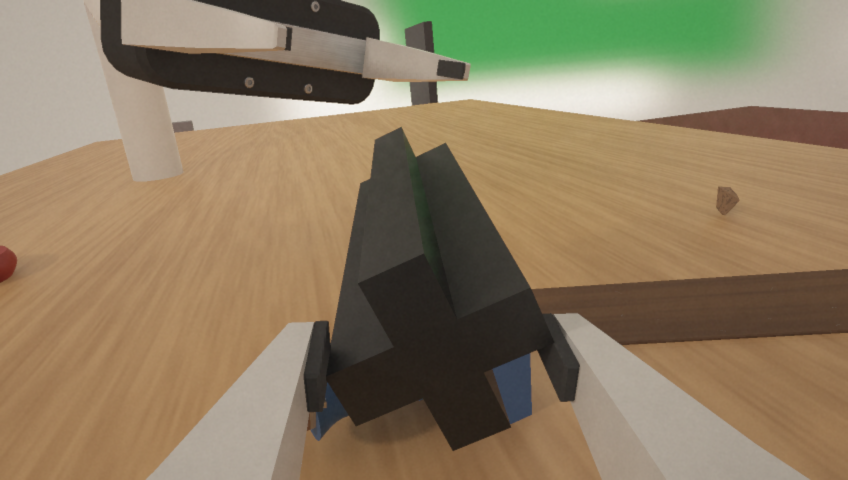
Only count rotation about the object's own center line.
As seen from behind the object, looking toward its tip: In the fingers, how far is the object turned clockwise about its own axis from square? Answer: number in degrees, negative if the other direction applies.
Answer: -24.8

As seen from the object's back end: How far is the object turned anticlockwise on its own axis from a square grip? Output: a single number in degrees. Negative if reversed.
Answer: +24.8

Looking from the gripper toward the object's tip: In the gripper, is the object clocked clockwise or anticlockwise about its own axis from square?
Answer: Anticlockwise

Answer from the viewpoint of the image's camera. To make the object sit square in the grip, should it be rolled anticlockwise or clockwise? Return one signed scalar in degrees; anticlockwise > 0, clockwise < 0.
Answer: -24.8
